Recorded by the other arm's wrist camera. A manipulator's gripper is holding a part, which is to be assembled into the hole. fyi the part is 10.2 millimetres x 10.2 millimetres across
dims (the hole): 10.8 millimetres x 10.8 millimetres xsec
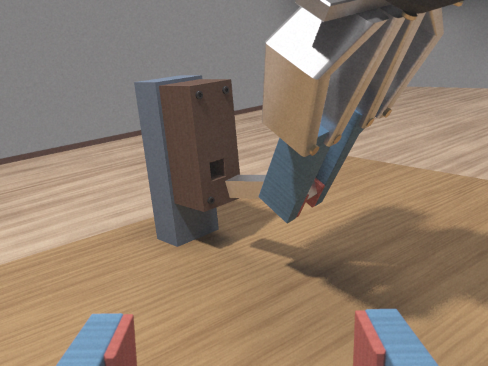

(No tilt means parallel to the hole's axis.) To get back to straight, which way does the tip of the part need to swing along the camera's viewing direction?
Toward the camera
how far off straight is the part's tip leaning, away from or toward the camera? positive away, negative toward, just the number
+3°
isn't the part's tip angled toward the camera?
no
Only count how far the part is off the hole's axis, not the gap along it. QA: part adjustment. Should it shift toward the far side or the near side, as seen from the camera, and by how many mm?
Near side, 3.6 mm
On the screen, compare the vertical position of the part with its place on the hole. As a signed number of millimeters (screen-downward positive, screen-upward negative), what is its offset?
+7.5 mm
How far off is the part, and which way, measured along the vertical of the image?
7.5 mm toward the bottom
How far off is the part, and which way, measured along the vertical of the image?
7.5 mm toward the bottom
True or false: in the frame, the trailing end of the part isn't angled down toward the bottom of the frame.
True
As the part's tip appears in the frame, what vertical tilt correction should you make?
Tip tilted up
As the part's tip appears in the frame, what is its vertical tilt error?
Tip tilted down
